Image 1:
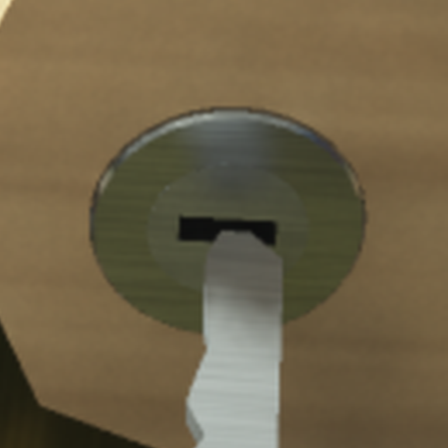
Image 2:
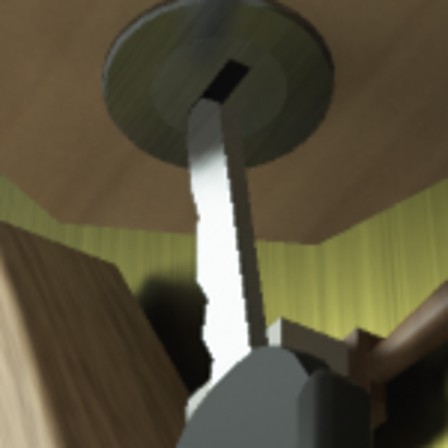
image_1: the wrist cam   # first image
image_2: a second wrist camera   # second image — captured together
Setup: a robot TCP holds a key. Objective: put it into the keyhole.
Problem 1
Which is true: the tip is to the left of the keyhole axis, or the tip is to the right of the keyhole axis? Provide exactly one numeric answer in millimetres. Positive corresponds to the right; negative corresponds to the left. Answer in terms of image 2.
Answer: -2

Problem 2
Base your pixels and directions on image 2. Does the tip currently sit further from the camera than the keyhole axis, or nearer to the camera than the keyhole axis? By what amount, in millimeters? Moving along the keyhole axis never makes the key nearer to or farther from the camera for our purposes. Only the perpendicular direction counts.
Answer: nearer, 1 mm

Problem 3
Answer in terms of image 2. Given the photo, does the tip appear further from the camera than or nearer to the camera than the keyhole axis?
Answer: nearer

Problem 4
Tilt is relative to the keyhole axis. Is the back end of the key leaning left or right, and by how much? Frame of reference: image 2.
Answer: Right, 4°

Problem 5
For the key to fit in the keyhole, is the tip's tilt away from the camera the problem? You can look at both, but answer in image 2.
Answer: No

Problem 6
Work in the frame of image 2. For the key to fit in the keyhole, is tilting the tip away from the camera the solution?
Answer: Yes
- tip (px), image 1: (235, 241)
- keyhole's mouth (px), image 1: (227, 230)
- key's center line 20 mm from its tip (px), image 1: (224, 416)
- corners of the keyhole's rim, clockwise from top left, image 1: (180, 215), (278, 221), (274, 245), (177, 240)
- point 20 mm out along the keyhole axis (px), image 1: (238, 379)
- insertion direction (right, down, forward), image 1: [0.02, -0.58, 0.81]
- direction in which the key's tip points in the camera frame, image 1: [0.10, -0.67, 0.73]
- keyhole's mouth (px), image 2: (219, 90)
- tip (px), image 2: (205, 108)
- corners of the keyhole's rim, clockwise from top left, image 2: (229, 57), (251, 67), (209, 121), (187, 112)
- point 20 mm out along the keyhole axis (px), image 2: (224, 227)
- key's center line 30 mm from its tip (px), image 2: (234, 354)
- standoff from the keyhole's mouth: 4 mm
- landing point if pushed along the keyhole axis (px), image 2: (204, 81)
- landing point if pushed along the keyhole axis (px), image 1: (233, 212)

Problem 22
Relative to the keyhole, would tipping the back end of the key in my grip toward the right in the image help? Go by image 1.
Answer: Yes

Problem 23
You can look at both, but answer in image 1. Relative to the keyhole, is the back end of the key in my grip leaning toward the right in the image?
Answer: No
